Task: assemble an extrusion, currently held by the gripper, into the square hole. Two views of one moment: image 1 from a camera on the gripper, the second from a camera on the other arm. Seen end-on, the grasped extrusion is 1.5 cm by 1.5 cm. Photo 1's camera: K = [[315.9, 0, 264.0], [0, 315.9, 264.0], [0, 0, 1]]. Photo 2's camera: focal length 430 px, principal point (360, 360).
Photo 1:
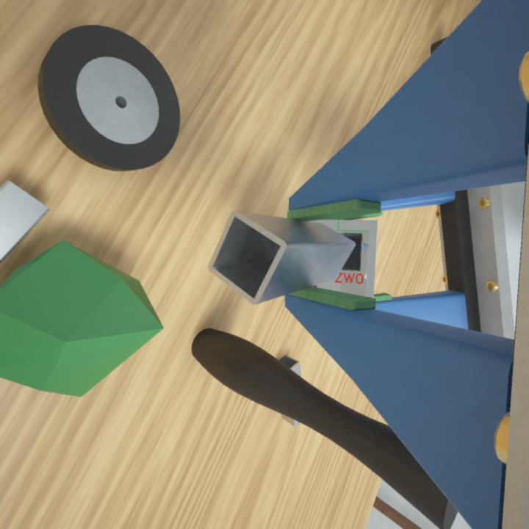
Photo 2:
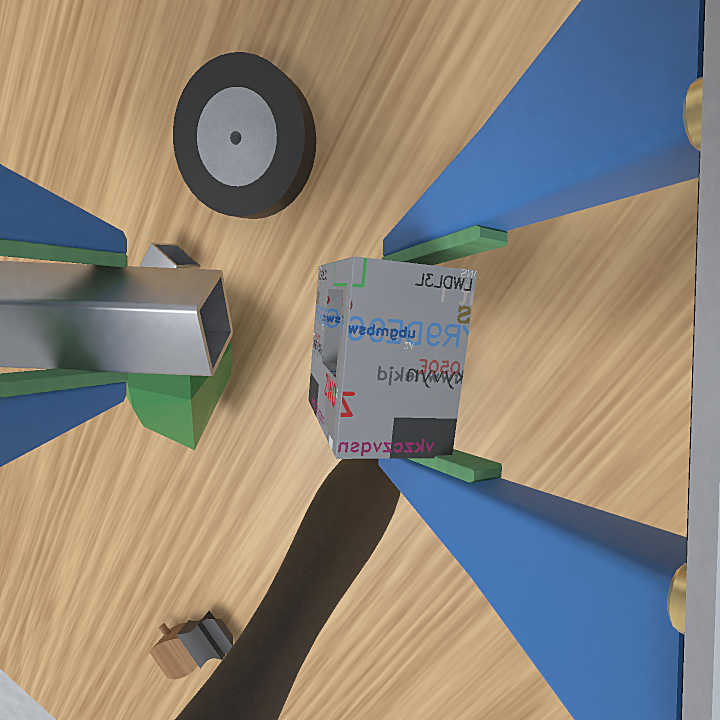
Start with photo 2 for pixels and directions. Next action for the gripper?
Swing the extrusion's back end 15° to the near side, pivoting on its tip. Turn it 28° counterclockwise, as seen from its back end. Move the extrusion 4.3 mm to the near side. Then guide it straight in.
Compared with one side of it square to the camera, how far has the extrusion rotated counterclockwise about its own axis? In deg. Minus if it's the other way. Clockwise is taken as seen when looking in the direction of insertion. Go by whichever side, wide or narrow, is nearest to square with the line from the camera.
-33
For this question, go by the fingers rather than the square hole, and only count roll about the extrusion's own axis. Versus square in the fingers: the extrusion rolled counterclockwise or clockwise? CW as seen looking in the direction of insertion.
Clockwise
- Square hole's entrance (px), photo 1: (341, 251)
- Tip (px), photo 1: (327, 251)
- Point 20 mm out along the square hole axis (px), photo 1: (339, 250)
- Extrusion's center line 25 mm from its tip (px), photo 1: (297, 253)
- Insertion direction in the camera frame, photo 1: [0.27, -0.02, 0.96]
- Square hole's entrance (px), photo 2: (331, 330)
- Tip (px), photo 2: (216, 322)
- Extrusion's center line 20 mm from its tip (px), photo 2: (110, 317)
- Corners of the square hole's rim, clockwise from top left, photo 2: (328, 288), (343, 290), (335, 378), (322, 362)
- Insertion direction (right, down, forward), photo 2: [0.97, 0.05, 0.25]
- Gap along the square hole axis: 21.1 mm
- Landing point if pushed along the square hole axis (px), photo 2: (327, 330)
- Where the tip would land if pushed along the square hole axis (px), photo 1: (331, 252)
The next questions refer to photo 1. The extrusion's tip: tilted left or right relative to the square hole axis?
Right
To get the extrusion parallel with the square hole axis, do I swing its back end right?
Yes
